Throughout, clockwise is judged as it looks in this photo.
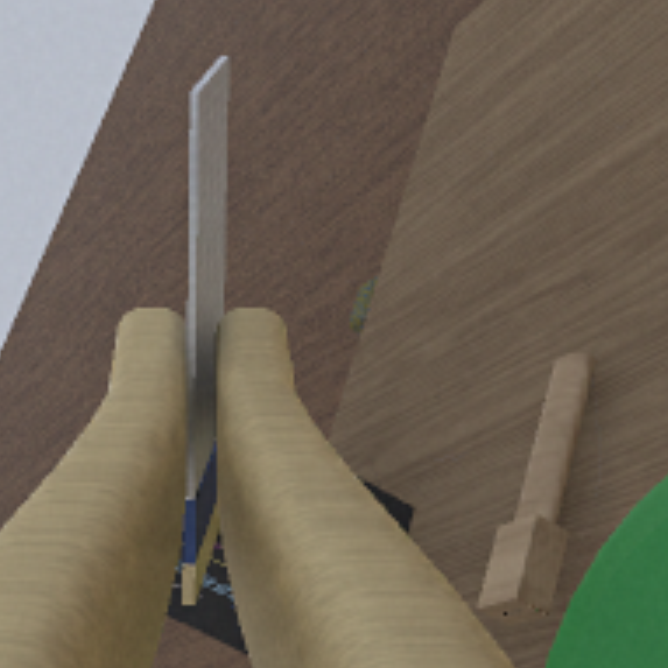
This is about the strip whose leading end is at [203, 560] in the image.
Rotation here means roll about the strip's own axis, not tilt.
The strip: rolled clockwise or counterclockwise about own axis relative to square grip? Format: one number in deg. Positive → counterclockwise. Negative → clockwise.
-9
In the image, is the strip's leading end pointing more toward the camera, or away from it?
away
